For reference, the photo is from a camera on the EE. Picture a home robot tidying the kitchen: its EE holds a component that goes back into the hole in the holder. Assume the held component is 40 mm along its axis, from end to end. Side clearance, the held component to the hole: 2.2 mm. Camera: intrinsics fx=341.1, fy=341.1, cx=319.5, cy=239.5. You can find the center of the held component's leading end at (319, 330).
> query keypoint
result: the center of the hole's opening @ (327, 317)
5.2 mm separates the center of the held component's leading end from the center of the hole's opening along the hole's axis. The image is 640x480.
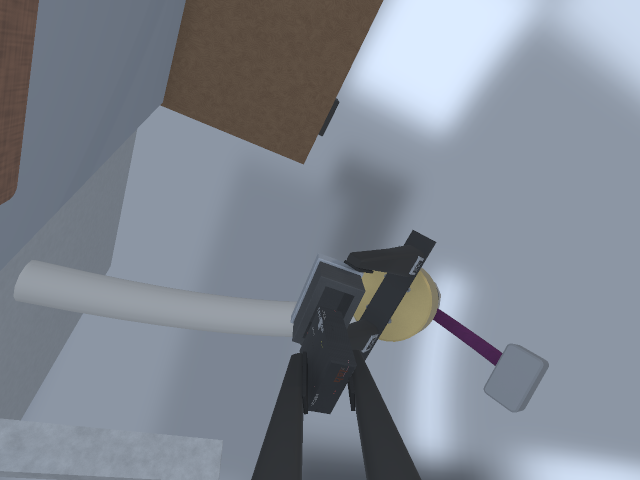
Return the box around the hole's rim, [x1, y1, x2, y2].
[302, 286, 354, 346]

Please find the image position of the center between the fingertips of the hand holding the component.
(325, 358)

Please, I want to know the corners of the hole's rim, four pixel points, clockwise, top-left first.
(325, 286), (354, 296), (329, 346), (302, 337)

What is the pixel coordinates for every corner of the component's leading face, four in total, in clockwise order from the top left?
(320, 306), (339, 311), (319, 352), (301, 348)

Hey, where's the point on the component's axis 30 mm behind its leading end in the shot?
(327, 372)

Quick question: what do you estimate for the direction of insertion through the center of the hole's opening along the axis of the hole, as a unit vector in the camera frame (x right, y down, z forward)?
[-0.03, -0.35, 0.94]

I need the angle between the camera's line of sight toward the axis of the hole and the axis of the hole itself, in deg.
33°

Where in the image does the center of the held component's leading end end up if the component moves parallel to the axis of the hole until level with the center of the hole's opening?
(319, 325)

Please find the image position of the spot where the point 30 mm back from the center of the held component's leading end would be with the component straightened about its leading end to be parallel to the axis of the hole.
(321, 368)

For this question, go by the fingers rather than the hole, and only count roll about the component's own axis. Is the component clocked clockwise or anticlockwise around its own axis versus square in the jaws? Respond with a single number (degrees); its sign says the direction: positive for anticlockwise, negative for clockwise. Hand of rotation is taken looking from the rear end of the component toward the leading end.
-25

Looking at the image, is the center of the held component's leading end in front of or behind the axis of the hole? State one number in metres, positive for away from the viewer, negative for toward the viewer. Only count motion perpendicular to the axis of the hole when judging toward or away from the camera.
0.0046

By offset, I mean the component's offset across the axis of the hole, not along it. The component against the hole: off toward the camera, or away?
away

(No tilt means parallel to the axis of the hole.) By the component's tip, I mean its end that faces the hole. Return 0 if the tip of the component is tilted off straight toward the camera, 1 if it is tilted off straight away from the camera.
0

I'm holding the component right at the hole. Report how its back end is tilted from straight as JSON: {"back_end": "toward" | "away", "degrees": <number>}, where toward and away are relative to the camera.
{"back_end": "away", "degrees": 5}

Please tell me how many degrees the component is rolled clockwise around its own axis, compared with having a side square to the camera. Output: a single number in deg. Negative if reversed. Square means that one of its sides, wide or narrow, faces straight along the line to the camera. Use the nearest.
29

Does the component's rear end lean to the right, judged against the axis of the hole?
Yes

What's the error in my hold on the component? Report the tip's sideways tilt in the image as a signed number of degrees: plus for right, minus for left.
-5°
